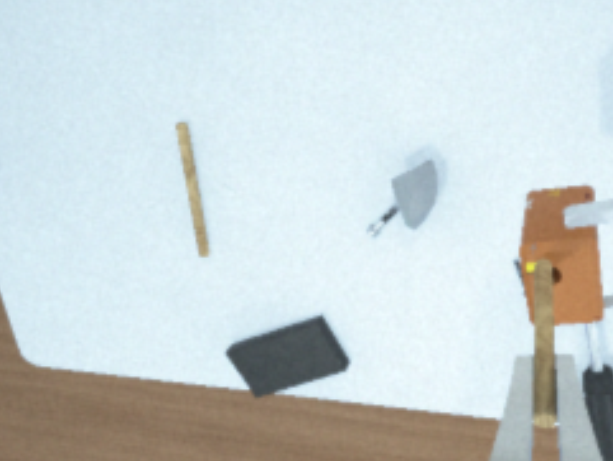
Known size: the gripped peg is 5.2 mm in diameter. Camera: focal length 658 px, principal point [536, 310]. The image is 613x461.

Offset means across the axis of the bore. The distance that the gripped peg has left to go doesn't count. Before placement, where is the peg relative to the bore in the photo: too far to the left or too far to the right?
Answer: It's too far to the left.
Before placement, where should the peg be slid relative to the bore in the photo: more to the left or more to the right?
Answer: It should be slid more to the right.
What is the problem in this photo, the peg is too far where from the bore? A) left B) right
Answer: A
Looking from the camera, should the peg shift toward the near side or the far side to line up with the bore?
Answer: Far side
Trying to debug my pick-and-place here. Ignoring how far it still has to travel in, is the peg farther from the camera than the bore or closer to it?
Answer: Closer
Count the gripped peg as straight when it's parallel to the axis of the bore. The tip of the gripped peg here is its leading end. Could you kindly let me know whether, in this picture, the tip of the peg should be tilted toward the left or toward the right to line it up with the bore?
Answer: The tip should be tilted toward the right.
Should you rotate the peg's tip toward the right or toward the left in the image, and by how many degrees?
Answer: Toward the right, 2°
